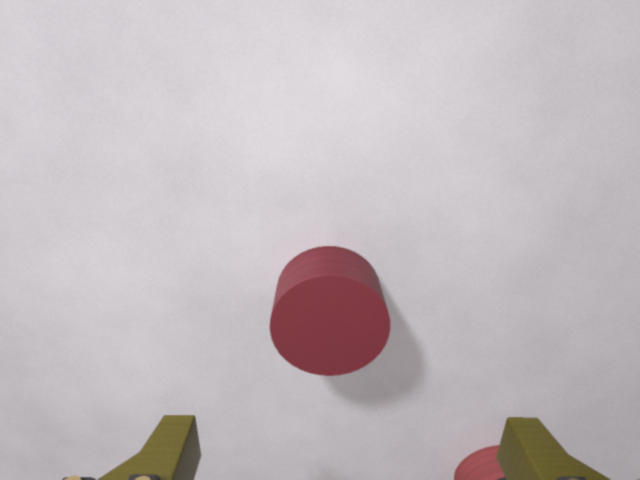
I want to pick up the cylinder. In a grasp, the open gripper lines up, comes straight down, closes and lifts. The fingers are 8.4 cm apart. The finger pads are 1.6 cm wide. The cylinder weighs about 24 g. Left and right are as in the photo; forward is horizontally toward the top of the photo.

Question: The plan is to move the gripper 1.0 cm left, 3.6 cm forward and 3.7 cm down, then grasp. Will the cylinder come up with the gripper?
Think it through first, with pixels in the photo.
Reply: Open fingertips: (186, 259) and (443, 262)
Their height above the table: 1.3 cm
Way in: clear.
The fingers overlap it by 0.9 cm from their tips.
They meet a corner or a slope.
That's too steep for friction to hold.
Answer: No.
